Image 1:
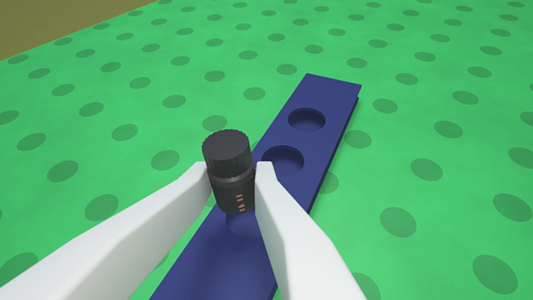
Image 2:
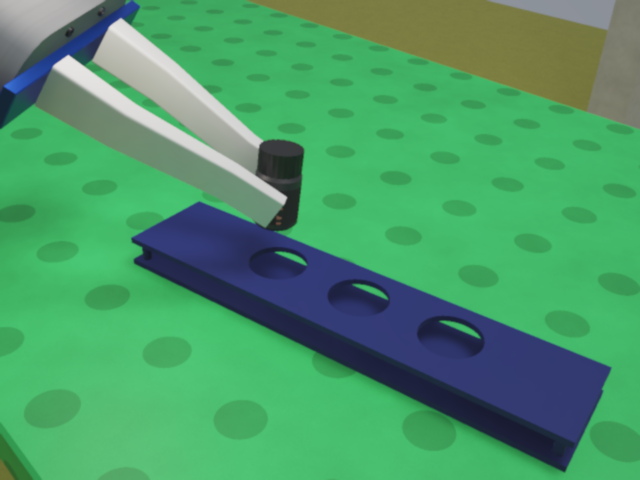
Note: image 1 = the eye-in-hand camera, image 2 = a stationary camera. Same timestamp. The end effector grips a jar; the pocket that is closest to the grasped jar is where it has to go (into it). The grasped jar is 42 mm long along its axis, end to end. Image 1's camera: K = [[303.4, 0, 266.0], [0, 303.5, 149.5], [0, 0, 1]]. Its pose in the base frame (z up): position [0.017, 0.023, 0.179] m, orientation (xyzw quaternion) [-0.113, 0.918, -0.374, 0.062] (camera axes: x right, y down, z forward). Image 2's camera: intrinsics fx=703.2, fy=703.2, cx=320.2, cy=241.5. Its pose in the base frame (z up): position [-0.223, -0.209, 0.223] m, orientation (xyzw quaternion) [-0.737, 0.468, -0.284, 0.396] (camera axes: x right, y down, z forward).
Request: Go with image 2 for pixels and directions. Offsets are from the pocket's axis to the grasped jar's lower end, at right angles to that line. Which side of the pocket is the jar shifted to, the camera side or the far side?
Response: The far side, 6 mm.
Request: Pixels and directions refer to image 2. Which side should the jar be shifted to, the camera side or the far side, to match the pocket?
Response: The camera side, 6 mm.
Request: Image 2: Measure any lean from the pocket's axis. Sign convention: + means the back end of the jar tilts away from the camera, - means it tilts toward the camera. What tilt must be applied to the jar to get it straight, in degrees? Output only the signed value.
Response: -2
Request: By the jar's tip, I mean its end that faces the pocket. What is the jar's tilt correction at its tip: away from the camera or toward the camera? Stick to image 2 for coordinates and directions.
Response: The tip needs 2° away from the camera.
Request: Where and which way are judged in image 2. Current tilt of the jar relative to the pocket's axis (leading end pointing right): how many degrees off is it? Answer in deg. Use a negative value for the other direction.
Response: -4
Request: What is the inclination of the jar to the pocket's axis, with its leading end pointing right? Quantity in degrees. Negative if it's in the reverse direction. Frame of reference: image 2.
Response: -4
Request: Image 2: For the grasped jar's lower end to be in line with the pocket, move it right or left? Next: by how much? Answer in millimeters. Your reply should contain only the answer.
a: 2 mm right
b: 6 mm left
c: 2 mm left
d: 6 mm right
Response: a
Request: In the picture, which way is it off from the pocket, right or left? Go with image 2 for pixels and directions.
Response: left
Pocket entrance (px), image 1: (250, 215)
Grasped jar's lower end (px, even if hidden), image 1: (238, 199)
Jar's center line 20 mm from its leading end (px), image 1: (232, 175)
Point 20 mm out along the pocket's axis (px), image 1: (248, 195)
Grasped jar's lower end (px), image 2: (274, 222)
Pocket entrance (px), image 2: (278, 262)
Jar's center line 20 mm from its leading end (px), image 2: (277, 187)
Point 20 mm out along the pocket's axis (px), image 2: (278, 230)
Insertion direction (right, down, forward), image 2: [-0.05, 0.85, 0.52]
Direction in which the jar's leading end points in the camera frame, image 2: [-0.12, 0.87, 0.48]
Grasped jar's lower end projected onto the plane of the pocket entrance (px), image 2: (273, 256)
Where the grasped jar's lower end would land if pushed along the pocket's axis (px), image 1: (241, 220)
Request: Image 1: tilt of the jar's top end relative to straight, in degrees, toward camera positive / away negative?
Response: -4°
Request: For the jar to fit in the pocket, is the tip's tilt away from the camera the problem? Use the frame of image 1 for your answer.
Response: No
